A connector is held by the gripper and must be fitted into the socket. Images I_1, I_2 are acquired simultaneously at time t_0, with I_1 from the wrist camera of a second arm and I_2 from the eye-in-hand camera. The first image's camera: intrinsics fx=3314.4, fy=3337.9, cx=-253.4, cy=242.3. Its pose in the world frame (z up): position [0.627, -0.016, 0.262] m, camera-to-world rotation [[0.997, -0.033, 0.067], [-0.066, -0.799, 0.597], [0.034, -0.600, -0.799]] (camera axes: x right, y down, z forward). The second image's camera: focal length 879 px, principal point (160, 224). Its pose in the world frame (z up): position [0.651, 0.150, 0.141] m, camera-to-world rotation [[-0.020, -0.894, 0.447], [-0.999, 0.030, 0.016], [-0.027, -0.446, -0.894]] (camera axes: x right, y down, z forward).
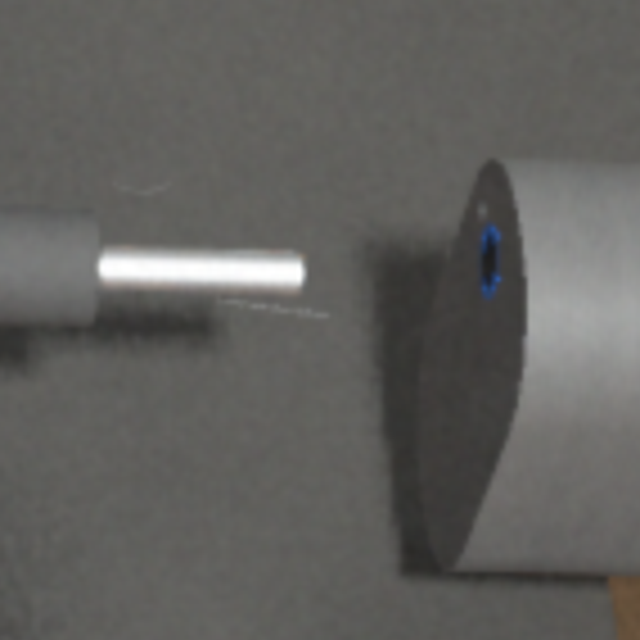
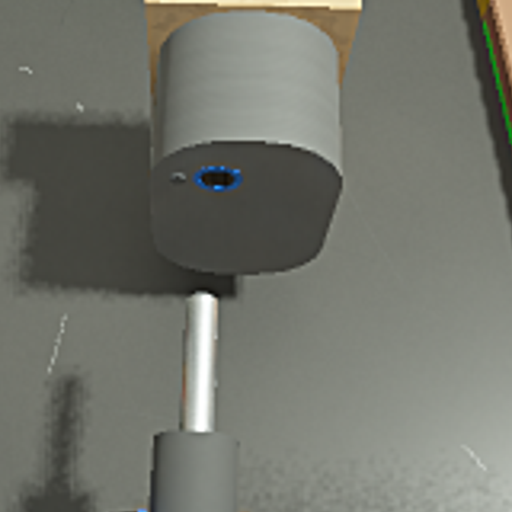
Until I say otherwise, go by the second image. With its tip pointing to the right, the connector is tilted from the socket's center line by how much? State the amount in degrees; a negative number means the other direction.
0
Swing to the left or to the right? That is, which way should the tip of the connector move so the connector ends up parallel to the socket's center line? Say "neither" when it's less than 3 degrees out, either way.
neither
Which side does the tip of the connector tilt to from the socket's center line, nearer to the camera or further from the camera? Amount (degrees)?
0 degrees
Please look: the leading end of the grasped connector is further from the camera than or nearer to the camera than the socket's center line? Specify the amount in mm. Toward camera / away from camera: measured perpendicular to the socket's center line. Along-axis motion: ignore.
4.5 mm further
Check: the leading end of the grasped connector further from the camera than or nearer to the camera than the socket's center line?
further
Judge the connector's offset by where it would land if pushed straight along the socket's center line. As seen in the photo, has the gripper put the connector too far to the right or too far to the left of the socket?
It has put it too far to the left.
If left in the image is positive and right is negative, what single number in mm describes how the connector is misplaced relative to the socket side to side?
+1.4 mm
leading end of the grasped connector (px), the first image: (304, 274)
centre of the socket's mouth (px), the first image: (489, 261)
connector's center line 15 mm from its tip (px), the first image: (127, 269)
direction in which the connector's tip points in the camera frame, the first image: [1.00, 0.03, 0.01]
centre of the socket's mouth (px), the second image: (217, 179)
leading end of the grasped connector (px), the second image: (202, 296)
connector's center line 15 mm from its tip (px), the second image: (197, 414)
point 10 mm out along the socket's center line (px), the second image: (215, 249)
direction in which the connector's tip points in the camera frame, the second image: [0.06, -0.90, 0.44]
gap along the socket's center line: 14.6 mm
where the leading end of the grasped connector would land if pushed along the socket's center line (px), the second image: (206, 195)
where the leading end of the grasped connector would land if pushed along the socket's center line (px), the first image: (476, 280)
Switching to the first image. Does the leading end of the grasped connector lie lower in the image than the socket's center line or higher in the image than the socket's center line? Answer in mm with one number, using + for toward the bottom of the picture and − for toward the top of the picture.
1.6
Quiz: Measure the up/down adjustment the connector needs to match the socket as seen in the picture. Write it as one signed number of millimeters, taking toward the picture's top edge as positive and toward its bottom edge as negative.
+1.6 mm
